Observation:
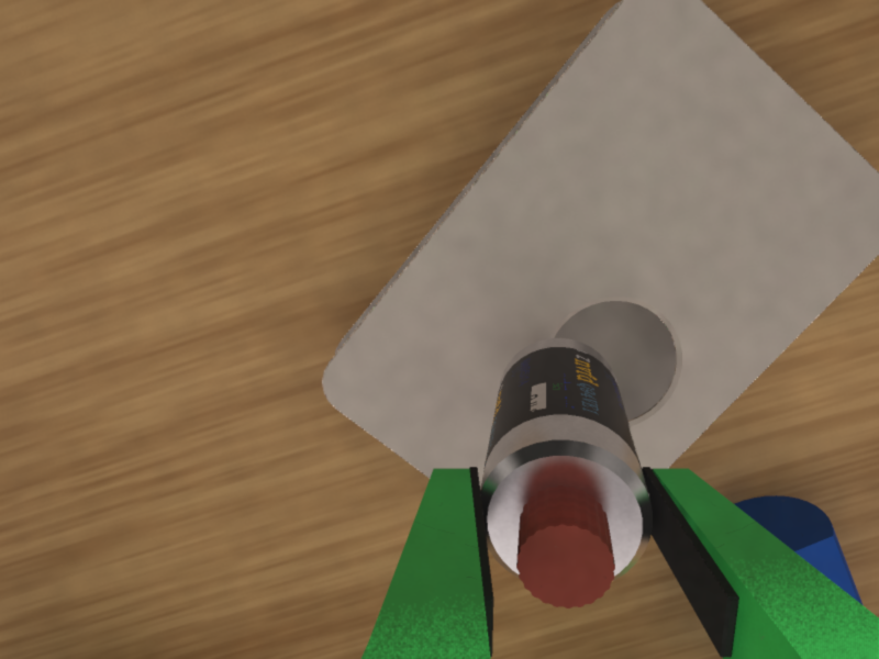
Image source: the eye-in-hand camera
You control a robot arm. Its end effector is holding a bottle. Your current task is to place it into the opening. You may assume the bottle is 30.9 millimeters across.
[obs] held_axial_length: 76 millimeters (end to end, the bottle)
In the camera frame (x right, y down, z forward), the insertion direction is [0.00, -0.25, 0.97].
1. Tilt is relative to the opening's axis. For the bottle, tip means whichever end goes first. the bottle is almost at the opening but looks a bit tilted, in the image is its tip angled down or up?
its tip is angled up.

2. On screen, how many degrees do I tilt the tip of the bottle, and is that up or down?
2°, down

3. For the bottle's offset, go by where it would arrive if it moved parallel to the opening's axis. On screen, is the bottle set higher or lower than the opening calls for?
lower

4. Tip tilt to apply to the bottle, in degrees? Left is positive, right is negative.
+9°

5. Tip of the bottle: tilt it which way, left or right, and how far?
9° to the left
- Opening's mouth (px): (612, 365)
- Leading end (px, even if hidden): (557, 390)
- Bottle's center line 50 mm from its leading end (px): (561, 485)
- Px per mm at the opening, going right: 3.5
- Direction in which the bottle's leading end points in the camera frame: [0.15, -0.28, 0.95]
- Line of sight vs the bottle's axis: 22°
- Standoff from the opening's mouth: 15 mm
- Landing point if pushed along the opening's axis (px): (548, 373)
